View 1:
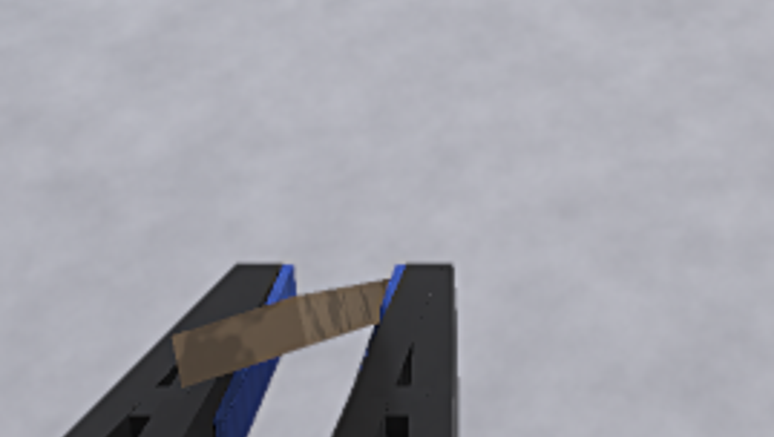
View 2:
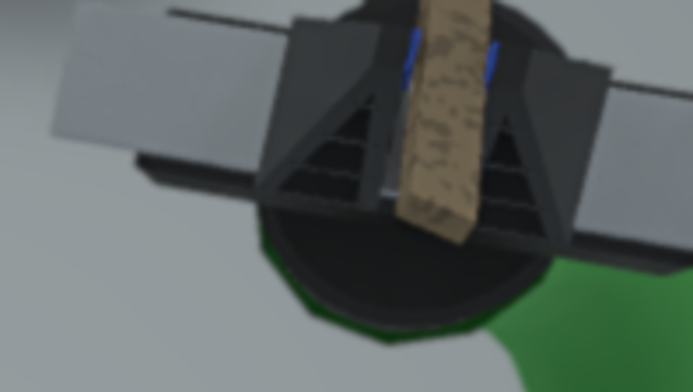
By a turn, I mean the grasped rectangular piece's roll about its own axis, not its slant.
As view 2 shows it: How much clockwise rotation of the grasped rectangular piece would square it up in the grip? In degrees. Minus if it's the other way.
-18
